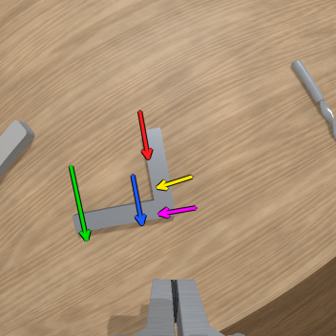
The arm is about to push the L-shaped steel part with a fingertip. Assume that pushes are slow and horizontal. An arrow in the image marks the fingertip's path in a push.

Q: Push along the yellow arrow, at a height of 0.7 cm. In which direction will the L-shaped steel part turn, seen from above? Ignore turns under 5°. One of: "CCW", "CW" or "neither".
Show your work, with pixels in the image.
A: The push goes from (191, 176) to (158, 187).
In the image, it goes mostly left.
The center of mass is at (136, 194).
The push's line passes through the center of mass.
Pushing left, through the center of mass, slides it with almost no turn.
Answer: neither
